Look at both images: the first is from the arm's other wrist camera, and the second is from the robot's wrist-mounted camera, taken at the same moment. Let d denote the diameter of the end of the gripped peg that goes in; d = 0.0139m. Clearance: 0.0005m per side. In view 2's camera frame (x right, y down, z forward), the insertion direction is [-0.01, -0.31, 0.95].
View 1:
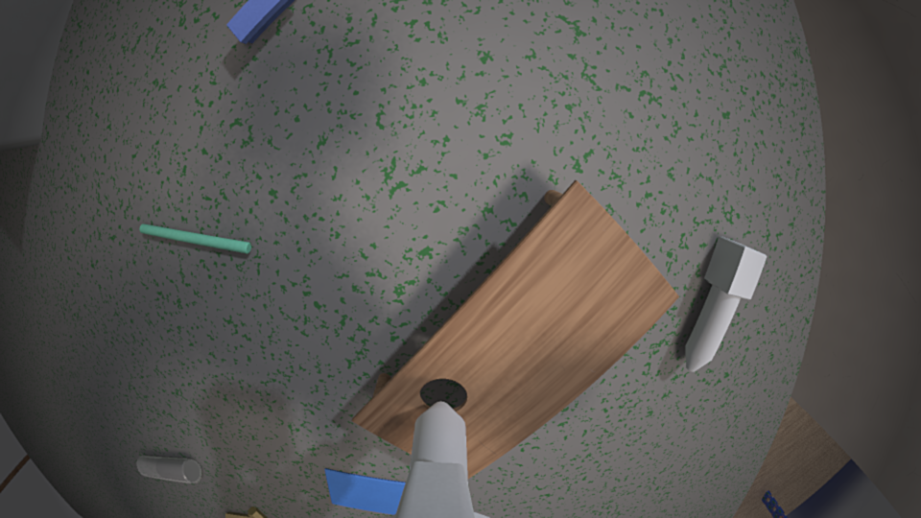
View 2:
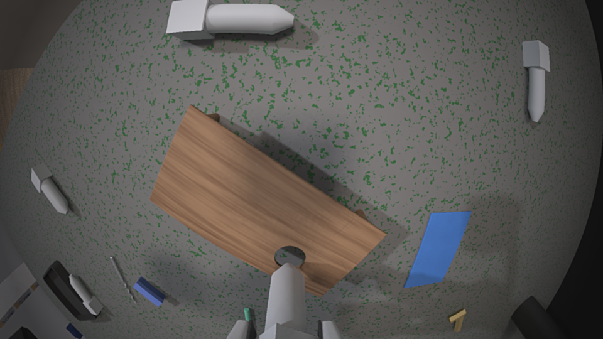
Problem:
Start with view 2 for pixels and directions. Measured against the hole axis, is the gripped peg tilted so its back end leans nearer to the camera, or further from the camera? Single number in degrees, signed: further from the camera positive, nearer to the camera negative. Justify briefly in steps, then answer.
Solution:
If it were straight, the gripped peg would be seen about 43° from end-on
It's seen about 43° from end-on
Its back end leans 43 - 43 = 0°
=> 0

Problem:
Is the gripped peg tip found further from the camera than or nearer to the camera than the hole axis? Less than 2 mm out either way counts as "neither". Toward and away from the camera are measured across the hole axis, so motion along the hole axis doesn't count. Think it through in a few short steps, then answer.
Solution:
View 2: tip at [288, 266], hole at [290, 258]
View 1: tip at [441, 407], hole at [443, 397]
Let g be the gap along the axis, d the offset away from view 2's camera, and s the offset to the right in view 2
s ≈ -0.5 mm
In view 2 it looks 3.9 mm out along the axis: 0.65 g + 0.76 d = 3.9
In view 1 it looks -0.5 mm across the axis (right is positive): -1.0 d - 0.1 s = -0.5
Solving: g = 5.4 mm, d = 0.6 mm
=> neither
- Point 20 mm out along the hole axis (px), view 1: [441, 445]
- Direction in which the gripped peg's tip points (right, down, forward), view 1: [-0.02, -0.31, 0.95]
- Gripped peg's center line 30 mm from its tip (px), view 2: [285, 321]
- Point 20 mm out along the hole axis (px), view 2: [288, 289]
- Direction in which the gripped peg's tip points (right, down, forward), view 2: [-0.01, -0.31, 0.95]
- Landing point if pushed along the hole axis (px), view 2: [288, 259]
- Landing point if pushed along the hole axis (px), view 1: [441, 395]
